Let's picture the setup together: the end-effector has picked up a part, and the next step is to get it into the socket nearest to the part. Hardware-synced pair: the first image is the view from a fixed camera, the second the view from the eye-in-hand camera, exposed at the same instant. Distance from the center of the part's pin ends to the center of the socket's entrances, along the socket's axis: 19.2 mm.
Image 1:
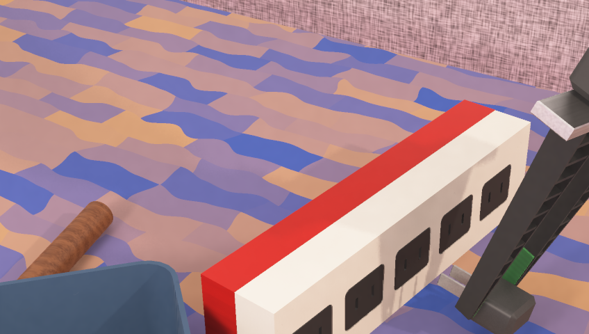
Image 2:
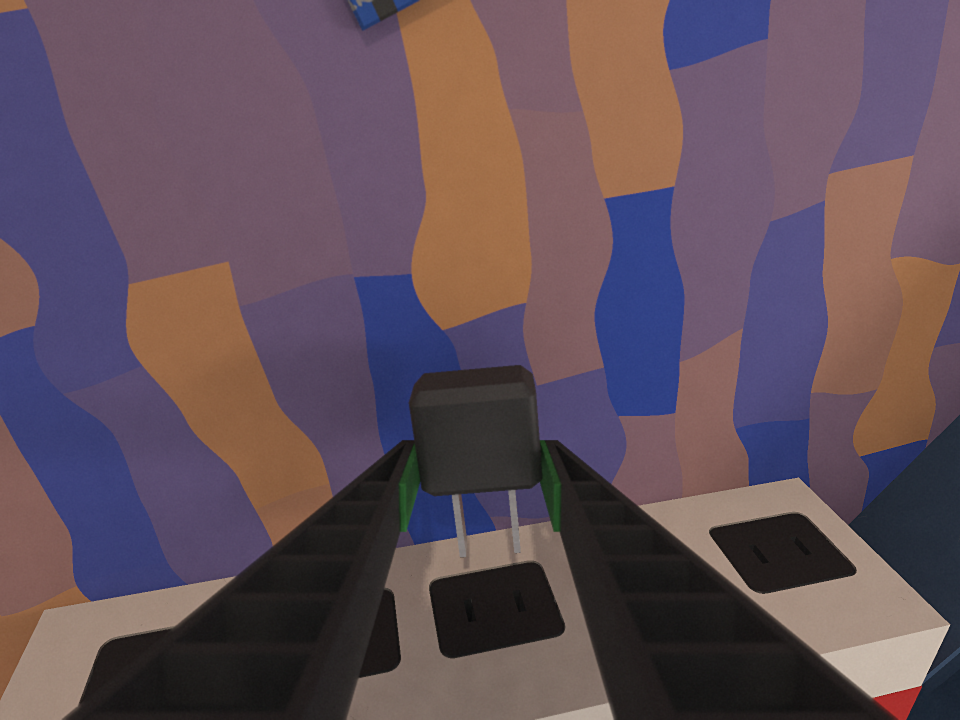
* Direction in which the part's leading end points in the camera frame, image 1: [-0.77, -0.45, 0.46]
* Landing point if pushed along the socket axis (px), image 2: (492, 604)
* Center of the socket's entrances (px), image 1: (412, 258)

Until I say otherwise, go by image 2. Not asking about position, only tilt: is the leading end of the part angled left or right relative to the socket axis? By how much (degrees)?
4° right

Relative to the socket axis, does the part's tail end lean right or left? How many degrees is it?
4° left

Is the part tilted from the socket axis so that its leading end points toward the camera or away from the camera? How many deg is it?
9° toward

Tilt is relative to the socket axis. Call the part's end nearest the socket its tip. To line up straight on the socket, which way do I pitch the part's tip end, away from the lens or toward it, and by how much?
Away from the lens, 9°

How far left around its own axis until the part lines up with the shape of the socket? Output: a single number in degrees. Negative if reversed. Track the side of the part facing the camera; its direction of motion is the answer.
-12
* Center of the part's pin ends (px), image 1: (445, 274)
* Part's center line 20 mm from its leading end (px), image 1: (480, 294)

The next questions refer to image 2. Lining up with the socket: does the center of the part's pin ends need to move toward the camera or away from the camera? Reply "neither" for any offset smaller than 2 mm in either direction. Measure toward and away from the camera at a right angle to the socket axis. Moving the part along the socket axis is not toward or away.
neither
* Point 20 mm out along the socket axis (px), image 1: (446, 274)
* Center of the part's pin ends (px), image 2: (490, 547)
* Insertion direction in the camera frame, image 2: [0.03, 0.88, 0.48]
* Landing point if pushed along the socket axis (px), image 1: (413, 259)
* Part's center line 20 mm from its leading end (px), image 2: (482, 473)
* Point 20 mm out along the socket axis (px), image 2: (492, 546)
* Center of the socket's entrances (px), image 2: (494, 605)
